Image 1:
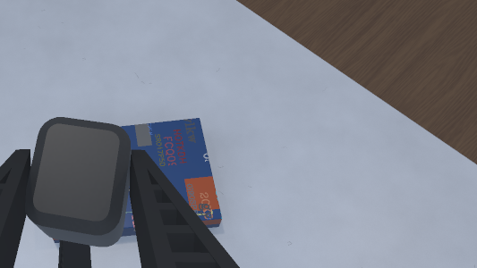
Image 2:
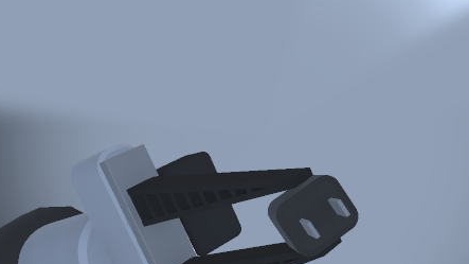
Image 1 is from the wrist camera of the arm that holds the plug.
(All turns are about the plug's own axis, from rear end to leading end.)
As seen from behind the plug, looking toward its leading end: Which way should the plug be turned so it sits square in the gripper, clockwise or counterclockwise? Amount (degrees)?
10 degrees counterclockwise

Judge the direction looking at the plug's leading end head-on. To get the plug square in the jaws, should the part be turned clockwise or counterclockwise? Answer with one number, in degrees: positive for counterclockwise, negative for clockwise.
-10
